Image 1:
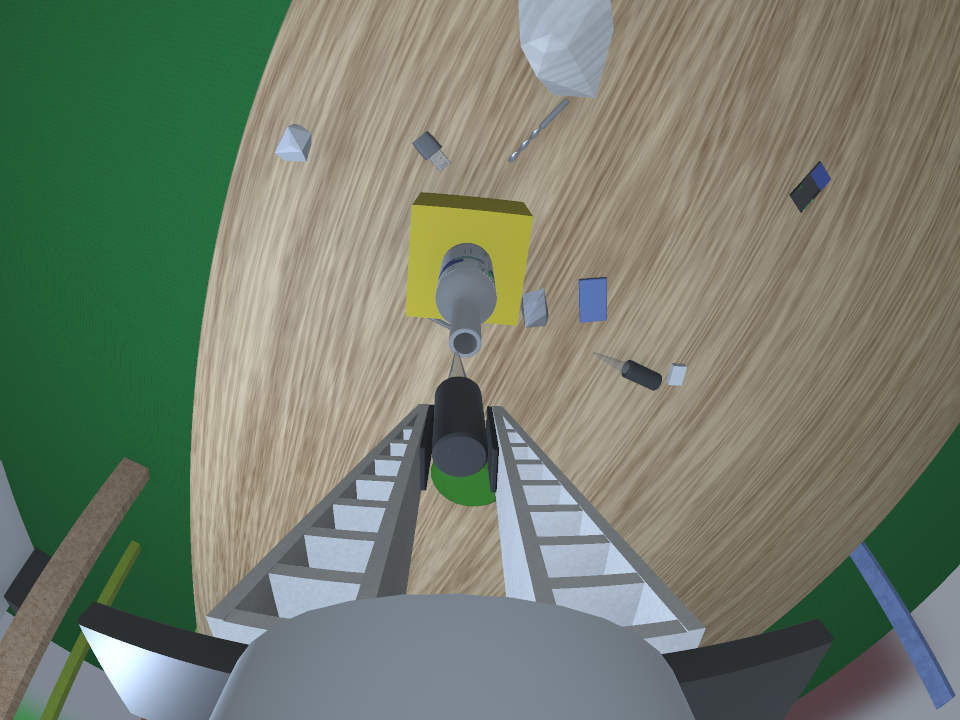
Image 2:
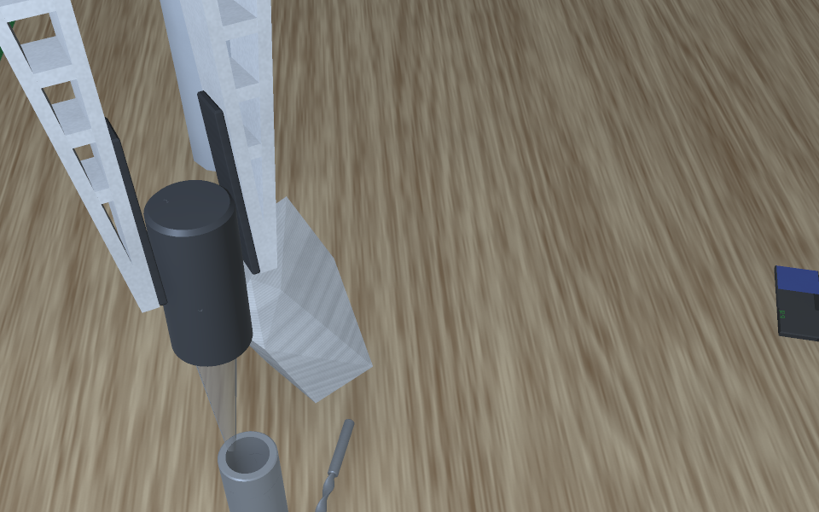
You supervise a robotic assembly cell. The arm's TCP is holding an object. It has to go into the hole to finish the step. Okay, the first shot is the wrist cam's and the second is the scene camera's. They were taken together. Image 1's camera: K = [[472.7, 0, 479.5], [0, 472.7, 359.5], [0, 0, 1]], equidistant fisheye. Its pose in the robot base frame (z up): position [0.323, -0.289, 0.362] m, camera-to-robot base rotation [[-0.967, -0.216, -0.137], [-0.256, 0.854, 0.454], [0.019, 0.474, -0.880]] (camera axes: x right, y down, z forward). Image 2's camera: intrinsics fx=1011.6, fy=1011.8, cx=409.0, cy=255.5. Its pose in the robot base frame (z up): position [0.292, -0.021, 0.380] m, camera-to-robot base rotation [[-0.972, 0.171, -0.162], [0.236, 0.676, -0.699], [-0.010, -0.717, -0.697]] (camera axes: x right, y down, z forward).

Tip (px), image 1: x=456, y=353
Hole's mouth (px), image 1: x=465, y=343
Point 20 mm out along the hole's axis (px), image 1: x=464, y=362
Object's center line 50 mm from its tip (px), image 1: x=458, y=407
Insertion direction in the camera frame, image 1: [-0.02, -0.47, 0.88]
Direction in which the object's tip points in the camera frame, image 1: [-0.06, -0.44, 0.90]
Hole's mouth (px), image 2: x=247, y=454
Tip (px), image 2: x=231, y=448
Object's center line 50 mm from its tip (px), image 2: x=207, y=312
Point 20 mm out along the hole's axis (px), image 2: x=238, y=410
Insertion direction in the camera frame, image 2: [0.01, 0.72, 0.70]
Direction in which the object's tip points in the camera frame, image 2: [-0.01, 0.75, 0.66]
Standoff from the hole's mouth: 7.9 mm
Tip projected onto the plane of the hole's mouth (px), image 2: x=235, y=465
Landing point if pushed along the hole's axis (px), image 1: x=457, y=346
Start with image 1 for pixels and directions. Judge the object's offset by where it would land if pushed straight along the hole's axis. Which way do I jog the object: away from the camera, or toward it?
toward
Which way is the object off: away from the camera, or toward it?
away
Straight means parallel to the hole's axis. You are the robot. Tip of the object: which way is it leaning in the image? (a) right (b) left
b
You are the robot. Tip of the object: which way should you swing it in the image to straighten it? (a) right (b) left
a
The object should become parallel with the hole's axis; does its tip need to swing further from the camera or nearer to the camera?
Nearer
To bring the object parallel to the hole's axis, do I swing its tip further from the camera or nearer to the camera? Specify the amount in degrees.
Nearer, 2.5°
